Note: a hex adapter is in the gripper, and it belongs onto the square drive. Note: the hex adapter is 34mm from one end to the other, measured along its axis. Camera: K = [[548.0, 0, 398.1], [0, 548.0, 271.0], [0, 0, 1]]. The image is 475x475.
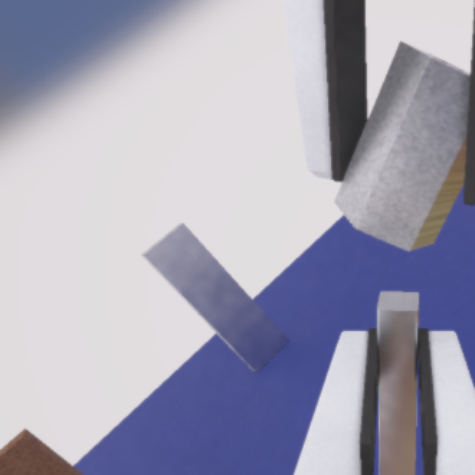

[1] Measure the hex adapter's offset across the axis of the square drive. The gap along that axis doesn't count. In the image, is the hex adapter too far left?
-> Yes
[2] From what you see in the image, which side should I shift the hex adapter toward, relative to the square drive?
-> The right
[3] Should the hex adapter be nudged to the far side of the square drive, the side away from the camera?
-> Yes
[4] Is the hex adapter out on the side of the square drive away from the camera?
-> No
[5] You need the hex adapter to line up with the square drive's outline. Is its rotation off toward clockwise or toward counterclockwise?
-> It's off toward clockwise.
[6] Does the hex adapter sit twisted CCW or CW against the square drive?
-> It sits twisted 26.8° CW.
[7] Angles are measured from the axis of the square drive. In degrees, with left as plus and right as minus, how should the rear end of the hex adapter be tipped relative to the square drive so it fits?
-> +23.8°
